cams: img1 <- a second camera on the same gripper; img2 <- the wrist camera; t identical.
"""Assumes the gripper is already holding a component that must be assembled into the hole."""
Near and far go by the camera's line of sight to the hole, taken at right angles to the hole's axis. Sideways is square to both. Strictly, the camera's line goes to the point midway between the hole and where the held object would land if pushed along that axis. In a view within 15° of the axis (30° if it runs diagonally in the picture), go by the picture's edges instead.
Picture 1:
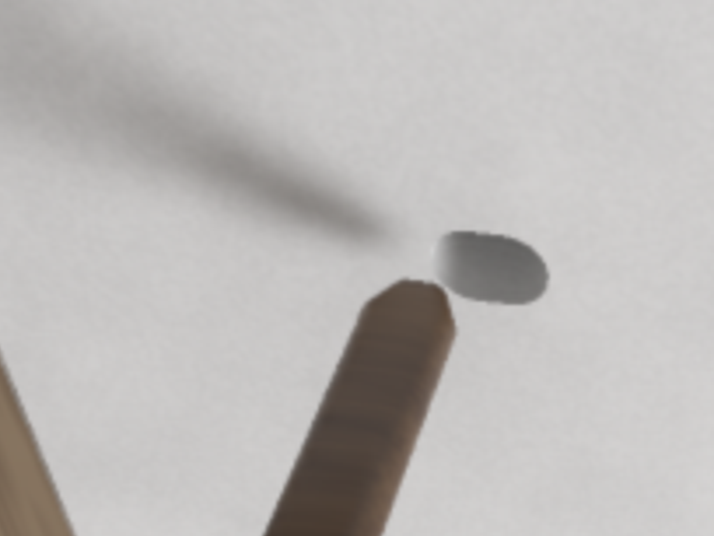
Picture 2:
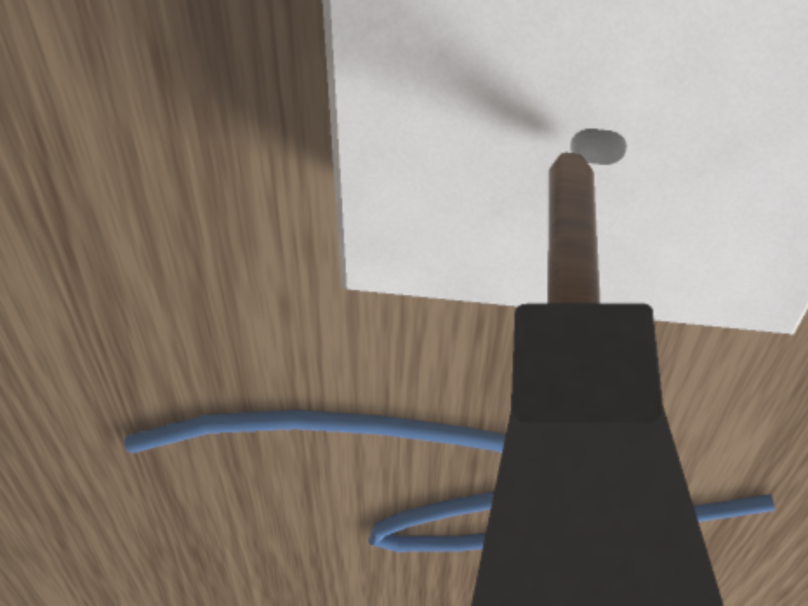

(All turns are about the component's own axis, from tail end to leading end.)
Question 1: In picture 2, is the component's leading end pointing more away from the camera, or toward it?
Away
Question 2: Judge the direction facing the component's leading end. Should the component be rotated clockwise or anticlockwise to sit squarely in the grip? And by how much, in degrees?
9° clockwise
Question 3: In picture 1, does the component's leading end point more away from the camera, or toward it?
Away
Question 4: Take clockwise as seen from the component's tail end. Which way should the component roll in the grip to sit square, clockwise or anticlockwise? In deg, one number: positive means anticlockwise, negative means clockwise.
9
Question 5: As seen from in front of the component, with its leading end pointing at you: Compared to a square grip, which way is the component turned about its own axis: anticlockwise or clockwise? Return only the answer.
Anticlockwise
